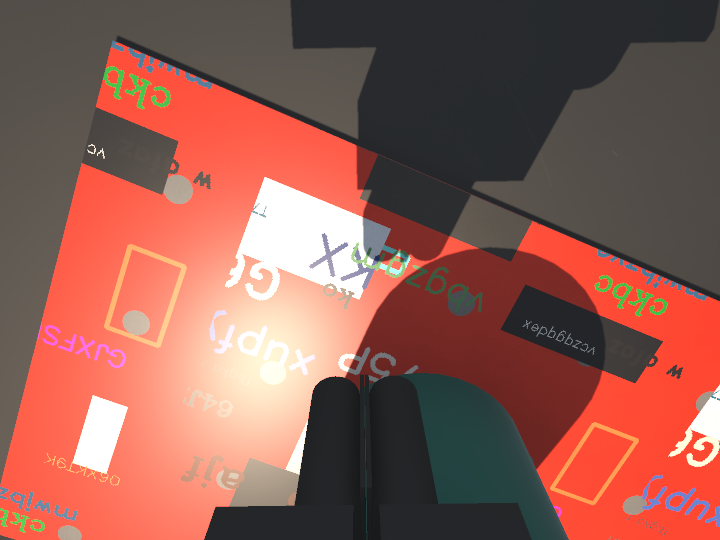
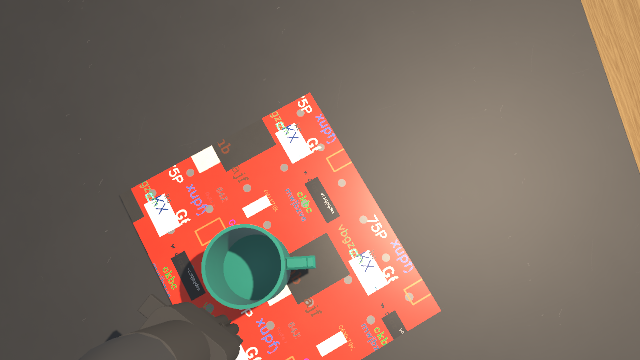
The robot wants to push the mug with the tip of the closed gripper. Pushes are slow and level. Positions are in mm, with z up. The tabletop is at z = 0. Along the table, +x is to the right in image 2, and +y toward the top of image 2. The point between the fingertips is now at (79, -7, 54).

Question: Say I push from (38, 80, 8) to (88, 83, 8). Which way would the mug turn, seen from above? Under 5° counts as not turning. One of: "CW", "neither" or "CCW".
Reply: CW
